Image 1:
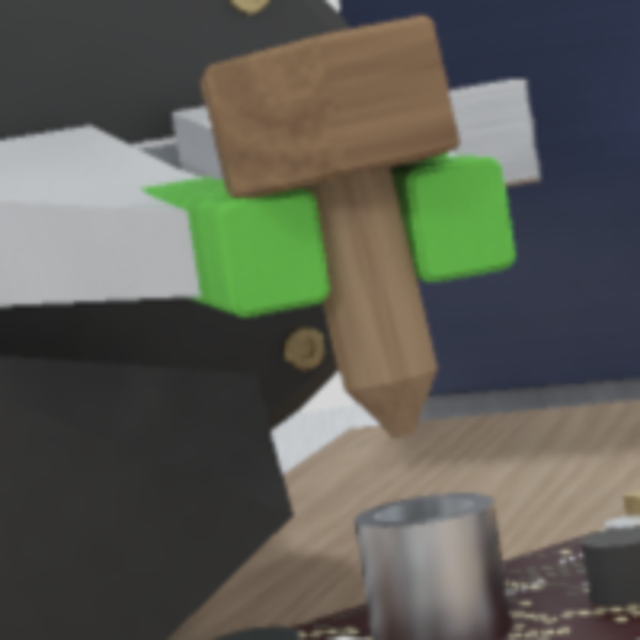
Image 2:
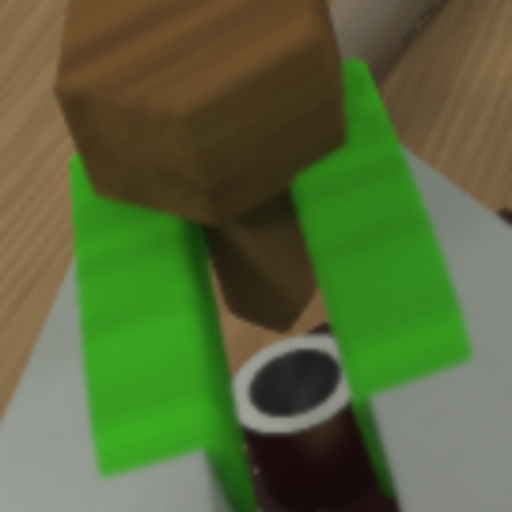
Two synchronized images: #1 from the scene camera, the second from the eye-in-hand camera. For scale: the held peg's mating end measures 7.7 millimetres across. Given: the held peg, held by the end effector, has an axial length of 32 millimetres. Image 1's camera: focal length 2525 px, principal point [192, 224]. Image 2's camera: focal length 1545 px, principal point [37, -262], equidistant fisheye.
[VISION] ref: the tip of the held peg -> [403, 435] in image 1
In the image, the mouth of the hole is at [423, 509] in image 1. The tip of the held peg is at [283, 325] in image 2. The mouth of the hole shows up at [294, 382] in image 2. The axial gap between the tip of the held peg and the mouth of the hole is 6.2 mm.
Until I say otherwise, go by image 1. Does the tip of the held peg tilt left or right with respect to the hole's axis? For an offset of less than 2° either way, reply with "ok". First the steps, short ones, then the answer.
Tip at [403, 435]
30 mm back along its center line: [317, 69]
If it were straight, that would be at [346, 62]
The difference has a component of 30.0 px left
At about 12.64 px/mm, that's 30.0 / 12.64 = 2.4 mm
Its rear end leans asin(2.4 / 30) = 5° that way, so its tip points right
Final answer: Right

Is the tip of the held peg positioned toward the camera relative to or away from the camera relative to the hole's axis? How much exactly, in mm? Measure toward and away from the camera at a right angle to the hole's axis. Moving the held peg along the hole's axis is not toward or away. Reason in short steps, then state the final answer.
Image 1: tip at [403, 435], hole at [423, 509]
Image 2: tip at [283, 325], hole at [294, 382]
Let g be the gap along the axis, d the offset away from image 1's camera, and s the offset to the right in image 1
s ≈ -0.7 mm
In image 1 it looks 6.0 mm out along the axis: 0.98 g + 0.2 d = 6.0
In image 2 it looks 4.7 mm out along the axis: 0.74 g - 0.63 d + 0.24 s = 4.7
Solving: g = 6.2 mm, d = -0.4 mm
Final answer: 0.4 mm toward

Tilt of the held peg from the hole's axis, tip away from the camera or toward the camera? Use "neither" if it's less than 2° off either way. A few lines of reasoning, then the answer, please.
If it were straight, the held peg would be seen about 80° from end-on
It's seen about 85° from end-on
Its rear end leans 85 - 80 = 5° away from the camera, so its tip points toward the camera
Final answer: Toward

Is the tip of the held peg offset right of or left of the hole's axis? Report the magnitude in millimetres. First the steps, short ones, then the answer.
Tip at [403, 435], hole at [423, 509]
Gap along the axis ≈ 6.2 mm
Pushed straight in, it lands at [415, 511]
Its miss has a component of 8.7 px left
Scale that way ≈ 12.55 px/mm
Offset = 8.7 / 12.55 = 0.7 mm
Final answer: 0.7 mm left

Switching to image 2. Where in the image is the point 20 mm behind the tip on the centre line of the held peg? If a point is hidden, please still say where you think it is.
[226, 143]

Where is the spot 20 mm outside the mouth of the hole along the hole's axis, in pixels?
[223, 202]

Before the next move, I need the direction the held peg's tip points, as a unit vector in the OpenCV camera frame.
[0.30, 0.88, 0.38]

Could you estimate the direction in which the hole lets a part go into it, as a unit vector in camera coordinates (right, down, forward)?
[0.35, 0.89, 0.29]

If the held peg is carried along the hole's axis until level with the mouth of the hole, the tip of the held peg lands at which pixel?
[303, 377]
